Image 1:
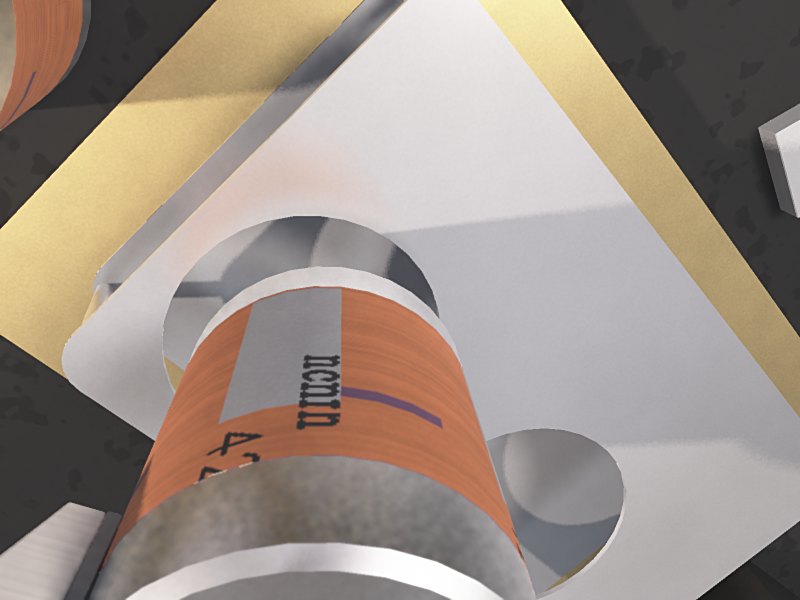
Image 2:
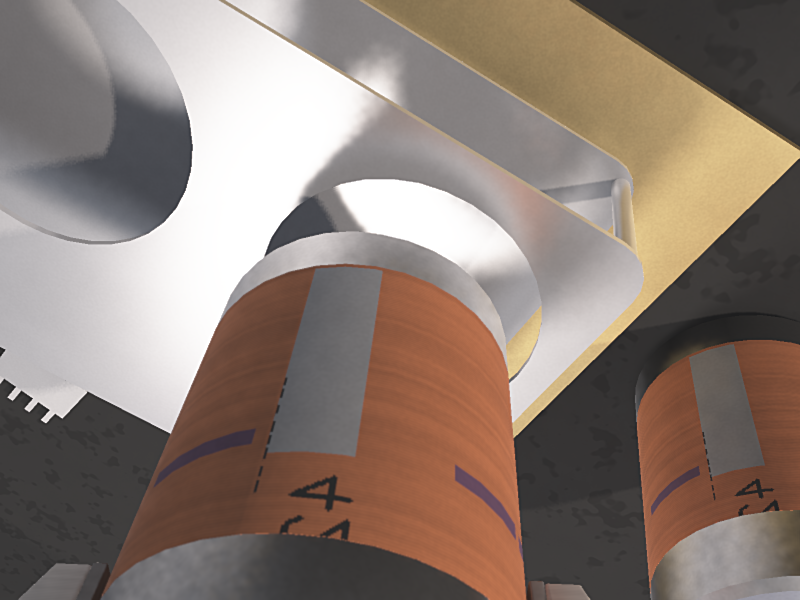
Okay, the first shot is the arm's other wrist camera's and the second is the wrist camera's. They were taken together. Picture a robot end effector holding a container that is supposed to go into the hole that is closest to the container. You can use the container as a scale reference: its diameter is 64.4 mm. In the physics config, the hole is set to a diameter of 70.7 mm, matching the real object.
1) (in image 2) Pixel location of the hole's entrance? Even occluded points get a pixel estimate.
(396, 309)
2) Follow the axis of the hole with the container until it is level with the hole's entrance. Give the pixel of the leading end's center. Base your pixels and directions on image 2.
(380, 303)
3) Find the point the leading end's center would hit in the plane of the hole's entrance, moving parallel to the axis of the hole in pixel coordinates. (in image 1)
(320, 355)
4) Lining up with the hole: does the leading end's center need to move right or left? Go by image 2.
right
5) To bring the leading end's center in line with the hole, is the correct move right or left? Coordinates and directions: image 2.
right
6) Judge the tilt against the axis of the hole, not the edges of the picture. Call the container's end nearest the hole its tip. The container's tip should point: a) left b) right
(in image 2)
b
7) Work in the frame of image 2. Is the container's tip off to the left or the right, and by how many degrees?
The left, 8°
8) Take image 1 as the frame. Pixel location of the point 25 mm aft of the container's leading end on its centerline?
(325, 451)
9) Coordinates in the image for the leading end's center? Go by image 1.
(327, 391)
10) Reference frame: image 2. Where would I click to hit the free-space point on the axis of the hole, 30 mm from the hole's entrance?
(368, 390)
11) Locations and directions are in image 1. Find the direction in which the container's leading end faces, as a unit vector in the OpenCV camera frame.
[-0.07, -0.38, 0.92]
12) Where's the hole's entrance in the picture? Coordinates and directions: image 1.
(306, 347)
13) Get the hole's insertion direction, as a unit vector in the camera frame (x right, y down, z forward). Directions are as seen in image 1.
[-0.19, -0.42, 0.89]
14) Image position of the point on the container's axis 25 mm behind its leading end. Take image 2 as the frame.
(350, 428)
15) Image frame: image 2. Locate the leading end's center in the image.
(363, 347)
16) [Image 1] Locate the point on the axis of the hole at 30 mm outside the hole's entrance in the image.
(317, 412)
